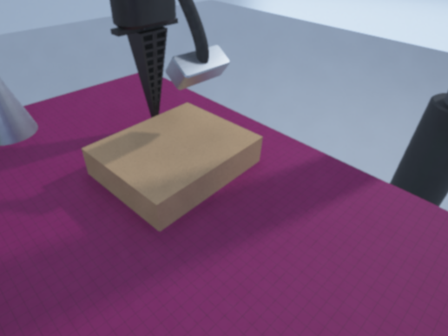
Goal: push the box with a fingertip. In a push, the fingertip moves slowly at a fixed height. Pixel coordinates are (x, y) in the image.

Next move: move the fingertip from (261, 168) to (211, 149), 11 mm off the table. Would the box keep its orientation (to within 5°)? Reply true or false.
false
